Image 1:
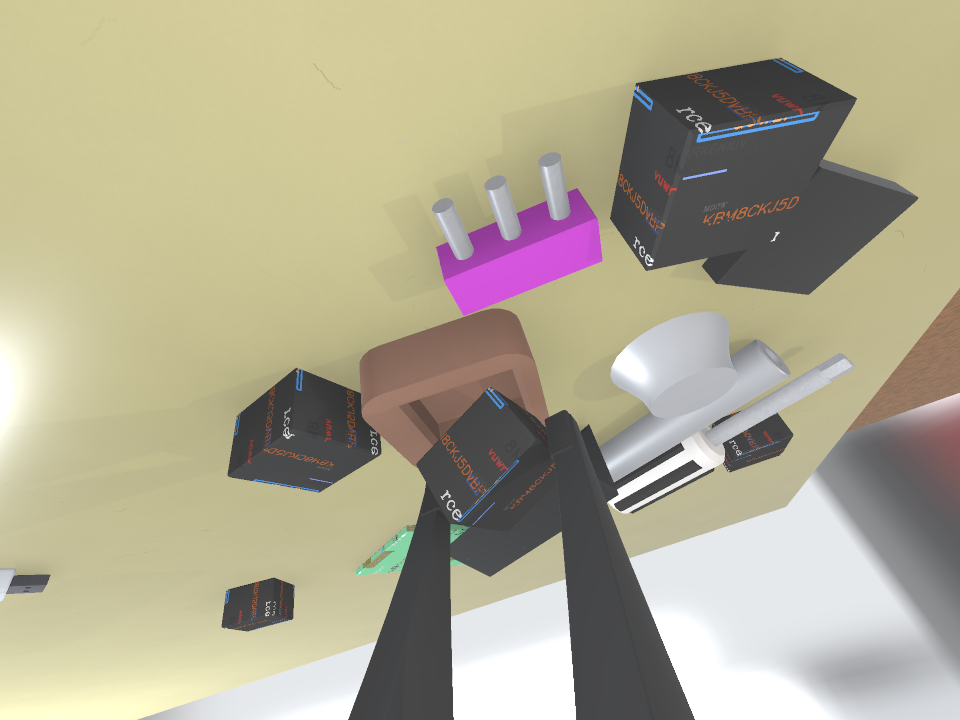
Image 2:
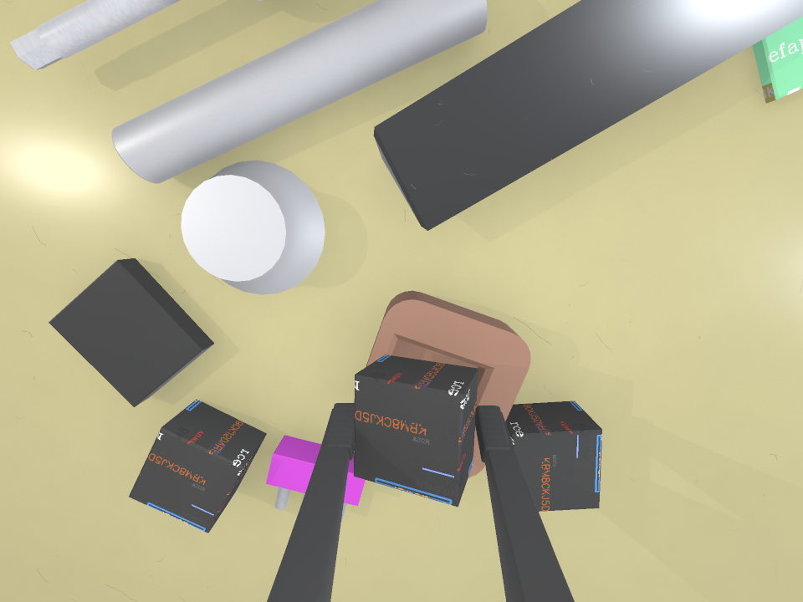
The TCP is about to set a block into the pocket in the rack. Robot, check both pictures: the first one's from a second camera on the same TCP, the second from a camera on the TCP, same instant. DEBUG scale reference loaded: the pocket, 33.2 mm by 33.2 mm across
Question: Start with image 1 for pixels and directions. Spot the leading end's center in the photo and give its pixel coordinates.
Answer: (479, 437)
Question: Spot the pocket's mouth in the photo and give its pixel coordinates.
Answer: (474, 414)
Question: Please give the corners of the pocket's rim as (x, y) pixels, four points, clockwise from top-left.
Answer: (407, 407), (513, 372), (529, 420), (442, 448)
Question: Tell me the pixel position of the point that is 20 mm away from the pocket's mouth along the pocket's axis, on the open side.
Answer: (487, 471)
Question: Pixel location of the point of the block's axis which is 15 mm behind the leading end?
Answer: (506, 472)
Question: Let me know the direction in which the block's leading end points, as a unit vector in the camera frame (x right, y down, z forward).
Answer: [-0.53, -0.56, 0.64]
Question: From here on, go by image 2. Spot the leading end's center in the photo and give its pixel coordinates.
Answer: (428, 406)
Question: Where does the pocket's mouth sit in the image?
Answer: (426, 397)
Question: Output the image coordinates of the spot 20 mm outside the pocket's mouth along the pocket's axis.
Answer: (429, 429)
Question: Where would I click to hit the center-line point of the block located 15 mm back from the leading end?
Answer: (412, 427)
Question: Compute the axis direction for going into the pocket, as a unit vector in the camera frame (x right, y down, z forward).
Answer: [0.00, -0.18, 0.98]
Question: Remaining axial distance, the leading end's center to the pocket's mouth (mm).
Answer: 8.0 mm
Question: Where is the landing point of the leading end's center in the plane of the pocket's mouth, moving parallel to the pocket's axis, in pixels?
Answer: (427, 395)
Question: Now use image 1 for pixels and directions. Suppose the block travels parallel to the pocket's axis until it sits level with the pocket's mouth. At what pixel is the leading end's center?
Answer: (474, 415)
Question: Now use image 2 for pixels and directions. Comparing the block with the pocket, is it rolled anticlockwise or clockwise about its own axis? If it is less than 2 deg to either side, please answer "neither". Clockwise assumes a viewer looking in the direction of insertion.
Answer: Anticlockwise
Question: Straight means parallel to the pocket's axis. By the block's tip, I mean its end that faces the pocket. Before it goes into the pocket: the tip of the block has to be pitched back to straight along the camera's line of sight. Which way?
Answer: Toward the lens
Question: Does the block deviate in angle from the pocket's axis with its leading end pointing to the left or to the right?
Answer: Right
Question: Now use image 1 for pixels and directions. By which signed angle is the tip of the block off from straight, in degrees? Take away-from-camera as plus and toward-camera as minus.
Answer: +8°
